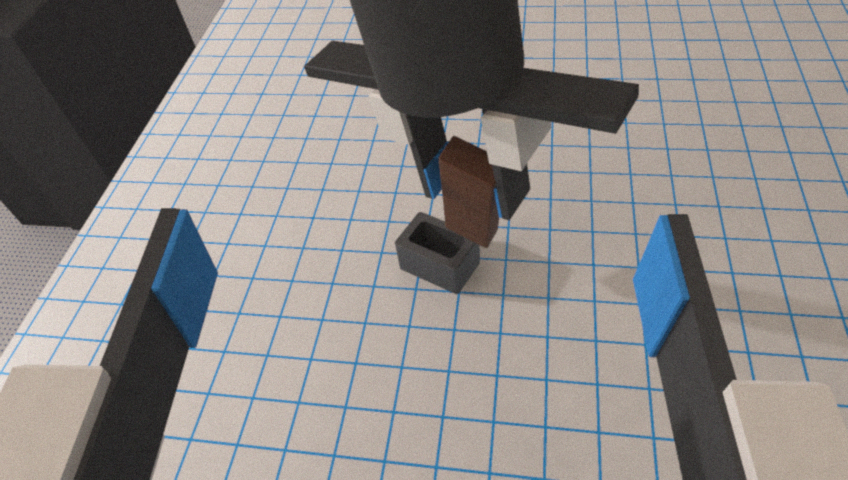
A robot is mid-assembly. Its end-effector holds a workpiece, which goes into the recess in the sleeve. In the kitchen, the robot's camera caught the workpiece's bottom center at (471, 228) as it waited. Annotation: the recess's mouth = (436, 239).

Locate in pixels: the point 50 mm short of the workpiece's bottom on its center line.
(472, 190)
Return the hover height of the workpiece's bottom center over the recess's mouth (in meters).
0.0116 m
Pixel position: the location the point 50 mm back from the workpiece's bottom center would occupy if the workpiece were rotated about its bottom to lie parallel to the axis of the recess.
(467, 158)
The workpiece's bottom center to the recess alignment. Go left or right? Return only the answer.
left
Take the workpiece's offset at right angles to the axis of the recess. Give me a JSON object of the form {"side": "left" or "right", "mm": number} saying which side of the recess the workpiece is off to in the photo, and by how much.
{"side": "right", "mm": 19.1}
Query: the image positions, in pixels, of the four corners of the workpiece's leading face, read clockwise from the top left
(456, 208), (497, 229), (486, 248), (445, 226)
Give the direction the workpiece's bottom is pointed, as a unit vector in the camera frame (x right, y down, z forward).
[0.07, 0.32, 0.95]
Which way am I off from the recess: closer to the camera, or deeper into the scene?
Closer to the camera.
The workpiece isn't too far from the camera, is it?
No, it isn't.
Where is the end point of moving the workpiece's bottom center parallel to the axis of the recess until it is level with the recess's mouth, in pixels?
(472, 241)
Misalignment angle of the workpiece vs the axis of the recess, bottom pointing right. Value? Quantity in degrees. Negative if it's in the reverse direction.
0
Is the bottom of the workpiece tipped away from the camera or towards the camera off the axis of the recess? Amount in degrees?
away, 21 deg
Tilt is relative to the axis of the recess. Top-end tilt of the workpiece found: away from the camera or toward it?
The top end is tilted 21° toward the camera.
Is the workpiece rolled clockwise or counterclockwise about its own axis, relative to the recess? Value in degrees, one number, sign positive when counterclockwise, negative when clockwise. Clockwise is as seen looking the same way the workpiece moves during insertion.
0
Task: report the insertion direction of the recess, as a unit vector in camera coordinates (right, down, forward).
[0.09, 0.63, 0.77]
